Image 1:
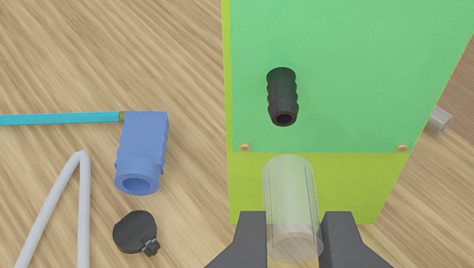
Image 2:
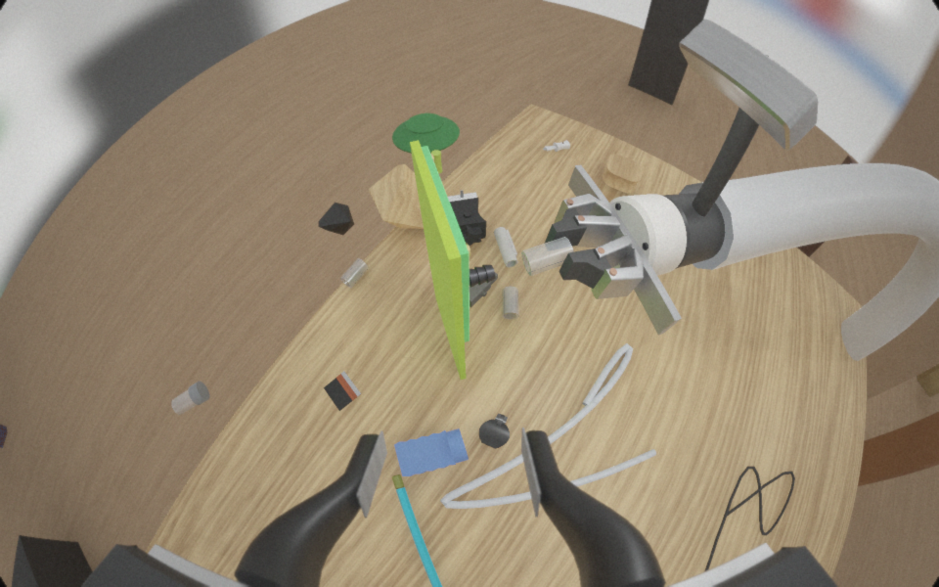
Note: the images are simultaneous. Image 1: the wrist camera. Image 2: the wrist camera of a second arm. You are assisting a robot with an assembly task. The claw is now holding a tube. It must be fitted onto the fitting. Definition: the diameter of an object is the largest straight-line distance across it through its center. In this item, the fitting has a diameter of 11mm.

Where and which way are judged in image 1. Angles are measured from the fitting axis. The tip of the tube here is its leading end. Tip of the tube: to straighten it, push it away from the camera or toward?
Toward
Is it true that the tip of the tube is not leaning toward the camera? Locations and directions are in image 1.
Yes
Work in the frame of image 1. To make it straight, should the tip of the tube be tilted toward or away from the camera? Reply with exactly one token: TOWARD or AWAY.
TOWARD
